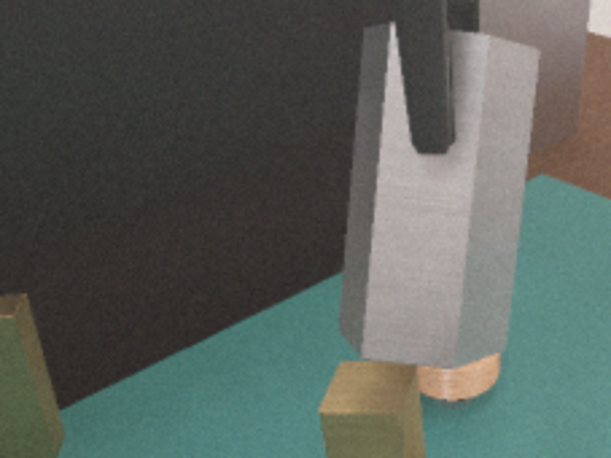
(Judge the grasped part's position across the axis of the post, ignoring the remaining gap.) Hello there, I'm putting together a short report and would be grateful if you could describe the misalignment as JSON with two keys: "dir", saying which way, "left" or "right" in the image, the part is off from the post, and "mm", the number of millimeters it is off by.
{"dir": "right", "mm": 8.6}
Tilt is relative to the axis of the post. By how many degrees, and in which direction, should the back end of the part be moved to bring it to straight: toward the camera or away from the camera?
16.4°, toward the camera
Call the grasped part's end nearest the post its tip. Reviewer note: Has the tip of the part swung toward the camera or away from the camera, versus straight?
The tip has swung 16.4° toward the camera.
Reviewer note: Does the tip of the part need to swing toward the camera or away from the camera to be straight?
The tip needs to swing 16.4° away from the camera.
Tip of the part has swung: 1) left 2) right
1
